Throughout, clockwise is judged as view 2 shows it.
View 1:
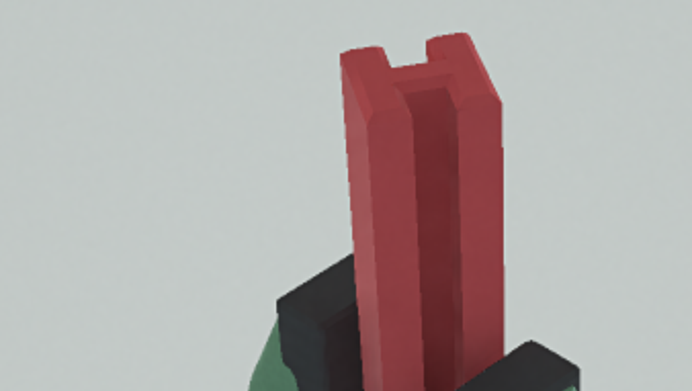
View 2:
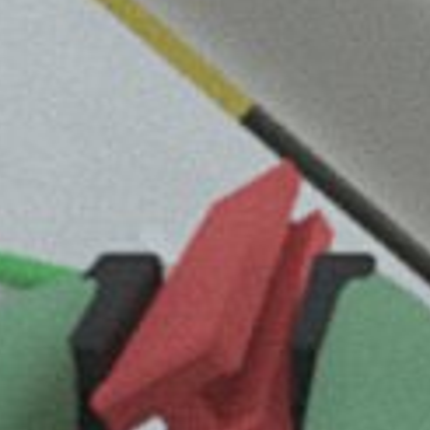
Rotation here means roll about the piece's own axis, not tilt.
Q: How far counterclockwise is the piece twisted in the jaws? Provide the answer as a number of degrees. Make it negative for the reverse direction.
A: 32

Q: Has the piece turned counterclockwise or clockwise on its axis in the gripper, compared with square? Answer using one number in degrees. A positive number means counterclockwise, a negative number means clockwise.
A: 32

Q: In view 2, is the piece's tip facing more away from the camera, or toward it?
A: Away
